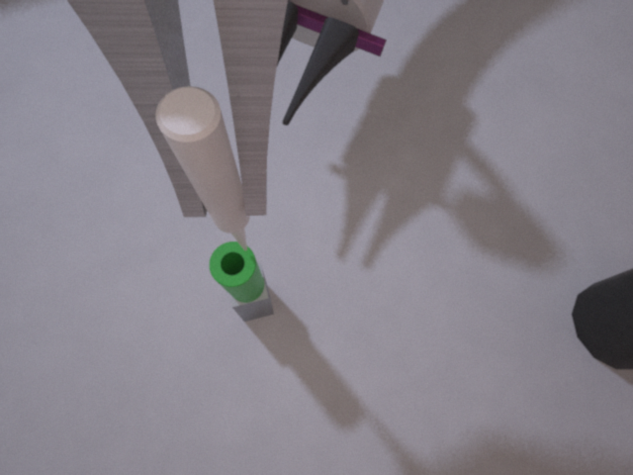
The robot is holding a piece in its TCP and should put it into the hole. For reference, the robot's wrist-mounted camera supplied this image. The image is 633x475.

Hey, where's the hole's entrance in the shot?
(232, 263)
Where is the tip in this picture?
(245, 249)
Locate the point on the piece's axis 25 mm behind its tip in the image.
(239, 233)
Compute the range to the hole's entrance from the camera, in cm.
19.0 cm
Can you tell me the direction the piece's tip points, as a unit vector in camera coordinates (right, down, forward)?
[-0.07, 0.27, 0.96]
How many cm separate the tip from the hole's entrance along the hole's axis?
Unclear from nearly end-on: about 0.00 to 1.40 cm. A look from the side would help.
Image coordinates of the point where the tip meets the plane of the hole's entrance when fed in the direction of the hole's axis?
(246, 251)
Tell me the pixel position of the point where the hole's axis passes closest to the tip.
(231, 261)
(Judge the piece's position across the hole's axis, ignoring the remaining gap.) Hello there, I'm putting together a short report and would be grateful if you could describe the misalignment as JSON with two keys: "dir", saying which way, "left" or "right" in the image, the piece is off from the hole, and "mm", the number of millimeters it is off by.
{"dir": "right", "mm": 6.2}
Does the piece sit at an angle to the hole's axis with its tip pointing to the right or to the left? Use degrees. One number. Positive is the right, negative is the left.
-0.3
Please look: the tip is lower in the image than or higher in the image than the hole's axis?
higher
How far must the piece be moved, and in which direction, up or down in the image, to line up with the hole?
5.9 mm down
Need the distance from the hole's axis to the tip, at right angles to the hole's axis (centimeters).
0.85
